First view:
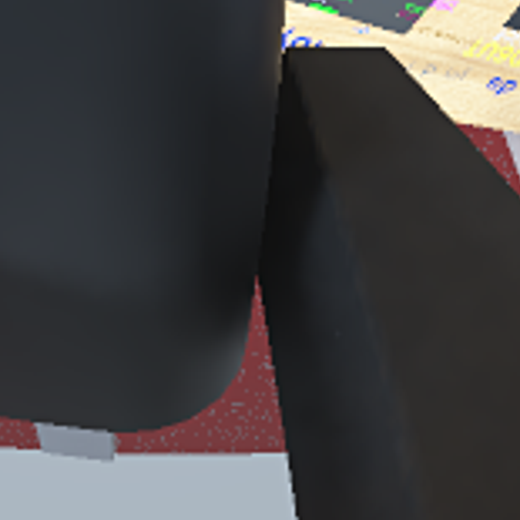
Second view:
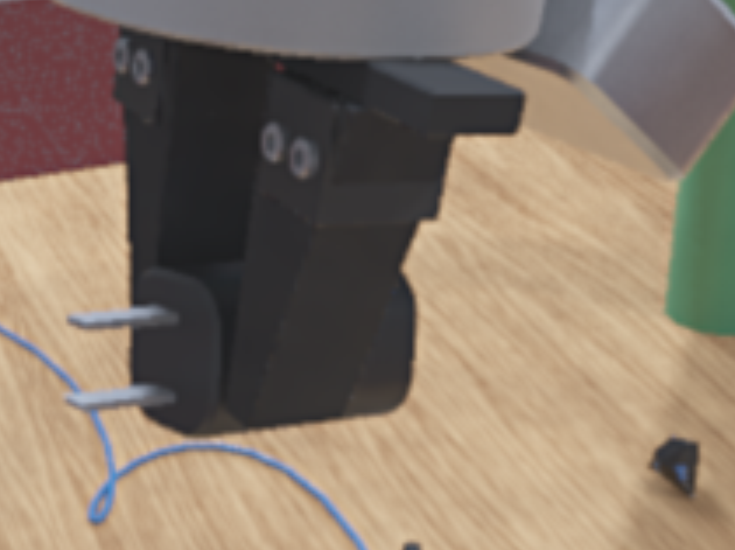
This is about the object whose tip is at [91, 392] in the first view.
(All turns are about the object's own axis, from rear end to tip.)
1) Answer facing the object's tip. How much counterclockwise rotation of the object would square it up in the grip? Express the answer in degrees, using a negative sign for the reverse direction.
-10.0

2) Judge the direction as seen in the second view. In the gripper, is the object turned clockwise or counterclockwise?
Counterclockwise
